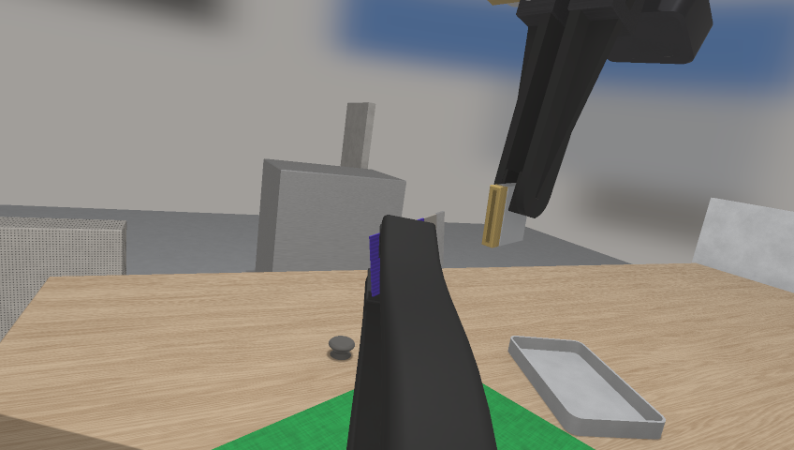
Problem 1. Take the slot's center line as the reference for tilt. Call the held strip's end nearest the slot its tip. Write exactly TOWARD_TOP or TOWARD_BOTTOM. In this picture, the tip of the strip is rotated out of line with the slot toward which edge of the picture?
TOWARD_TOP
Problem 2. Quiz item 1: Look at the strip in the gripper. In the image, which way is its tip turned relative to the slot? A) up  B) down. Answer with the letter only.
A
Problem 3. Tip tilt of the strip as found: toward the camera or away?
As found, the tip is tilted 3° toward the camera.
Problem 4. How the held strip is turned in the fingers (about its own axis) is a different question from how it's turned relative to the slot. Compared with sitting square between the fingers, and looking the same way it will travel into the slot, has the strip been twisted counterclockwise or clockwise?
counterclockwise
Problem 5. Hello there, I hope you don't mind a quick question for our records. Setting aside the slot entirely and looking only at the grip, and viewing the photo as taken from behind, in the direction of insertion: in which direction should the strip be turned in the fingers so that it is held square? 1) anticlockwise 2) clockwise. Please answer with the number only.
2
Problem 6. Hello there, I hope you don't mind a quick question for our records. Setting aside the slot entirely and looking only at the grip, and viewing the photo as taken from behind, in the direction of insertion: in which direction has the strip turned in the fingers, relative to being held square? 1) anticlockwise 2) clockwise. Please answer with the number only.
1
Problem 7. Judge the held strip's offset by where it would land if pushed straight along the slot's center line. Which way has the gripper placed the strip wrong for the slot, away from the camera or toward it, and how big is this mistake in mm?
Away from the camera, 0.9 mm.
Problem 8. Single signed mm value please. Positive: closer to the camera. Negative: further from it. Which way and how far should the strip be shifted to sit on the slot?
0.9
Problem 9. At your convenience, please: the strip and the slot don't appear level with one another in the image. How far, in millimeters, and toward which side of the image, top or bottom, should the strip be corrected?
Toward the top, 4.7 mm
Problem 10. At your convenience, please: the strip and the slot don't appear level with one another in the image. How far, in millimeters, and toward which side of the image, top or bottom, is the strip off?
Toward the bottom, 4.7 mm
